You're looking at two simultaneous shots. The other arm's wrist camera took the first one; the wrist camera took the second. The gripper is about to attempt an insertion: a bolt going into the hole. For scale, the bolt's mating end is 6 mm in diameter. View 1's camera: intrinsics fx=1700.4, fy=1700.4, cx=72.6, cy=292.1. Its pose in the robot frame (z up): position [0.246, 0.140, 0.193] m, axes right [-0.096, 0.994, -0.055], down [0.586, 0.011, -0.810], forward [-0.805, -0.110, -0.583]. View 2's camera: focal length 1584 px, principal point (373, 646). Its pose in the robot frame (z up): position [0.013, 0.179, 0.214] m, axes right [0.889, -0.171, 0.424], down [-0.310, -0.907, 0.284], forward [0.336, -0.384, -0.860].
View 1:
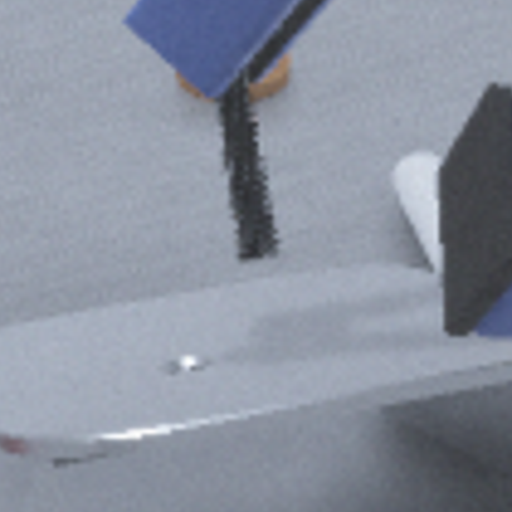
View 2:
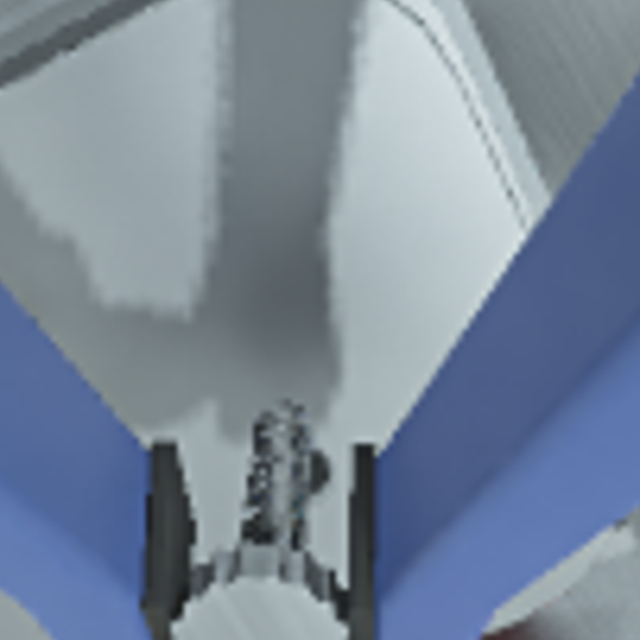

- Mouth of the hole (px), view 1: (186, 364)
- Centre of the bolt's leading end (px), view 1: (259, 258)
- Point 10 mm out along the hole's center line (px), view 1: (175, 290)
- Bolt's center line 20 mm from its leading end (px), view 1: (234, 103)
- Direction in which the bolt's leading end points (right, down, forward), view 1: [0.17, 0.98, 0.13]
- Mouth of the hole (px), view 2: (300, 476)
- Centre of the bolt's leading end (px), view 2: (284, 428)
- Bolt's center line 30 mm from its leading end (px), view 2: (268, 580)
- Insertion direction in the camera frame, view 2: [0.00, -0.53, 0.85]
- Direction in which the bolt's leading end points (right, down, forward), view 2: [0.00, -0.54, 0.84]
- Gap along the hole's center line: 12.8 mm
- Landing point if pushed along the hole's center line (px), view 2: (290, 379)
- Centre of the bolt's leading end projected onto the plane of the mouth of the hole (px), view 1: (273, 355)
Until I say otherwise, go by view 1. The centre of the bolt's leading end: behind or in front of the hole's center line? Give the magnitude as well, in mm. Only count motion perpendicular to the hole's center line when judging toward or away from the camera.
In front, 1.7 mm
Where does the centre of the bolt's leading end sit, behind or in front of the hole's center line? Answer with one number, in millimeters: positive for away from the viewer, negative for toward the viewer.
-1.7
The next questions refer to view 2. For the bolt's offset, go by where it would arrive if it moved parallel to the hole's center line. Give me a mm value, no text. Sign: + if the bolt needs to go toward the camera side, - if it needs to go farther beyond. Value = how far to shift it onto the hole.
-11.2
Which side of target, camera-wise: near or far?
Near.
